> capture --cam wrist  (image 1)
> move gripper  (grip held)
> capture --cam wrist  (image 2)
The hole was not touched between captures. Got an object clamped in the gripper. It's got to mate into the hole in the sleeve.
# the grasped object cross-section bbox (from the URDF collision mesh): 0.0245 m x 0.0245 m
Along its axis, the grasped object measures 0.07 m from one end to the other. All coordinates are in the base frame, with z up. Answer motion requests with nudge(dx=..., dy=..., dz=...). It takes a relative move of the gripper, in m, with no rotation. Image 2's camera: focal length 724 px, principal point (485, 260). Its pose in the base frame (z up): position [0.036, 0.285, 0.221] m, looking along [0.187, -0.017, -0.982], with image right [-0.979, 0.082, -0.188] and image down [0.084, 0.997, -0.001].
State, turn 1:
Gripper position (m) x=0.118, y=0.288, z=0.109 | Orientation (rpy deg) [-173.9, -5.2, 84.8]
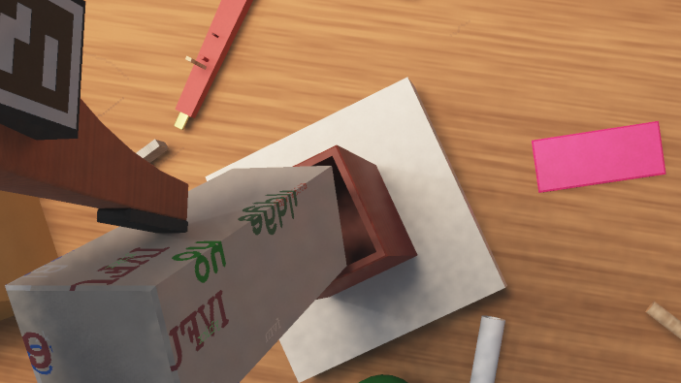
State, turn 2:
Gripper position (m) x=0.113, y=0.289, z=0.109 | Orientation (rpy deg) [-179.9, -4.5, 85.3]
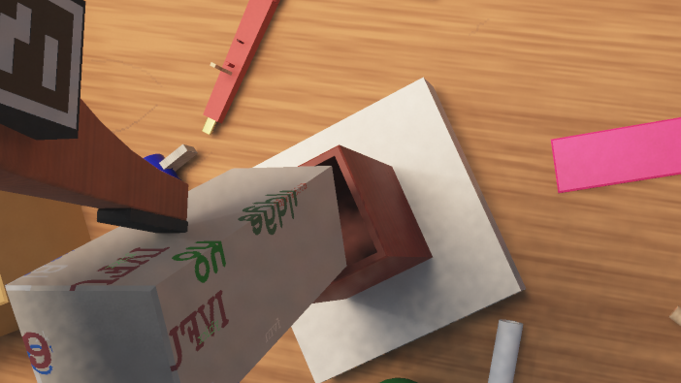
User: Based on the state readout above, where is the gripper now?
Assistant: x=0.113, y=0.289, z=0.109
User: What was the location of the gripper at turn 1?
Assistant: x=0.118, y=0.288, z=0.109
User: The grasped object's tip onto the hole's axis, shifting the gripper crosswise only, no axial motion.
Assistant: nudge(dx=-0.001, dy=0.002, dz=0.000)
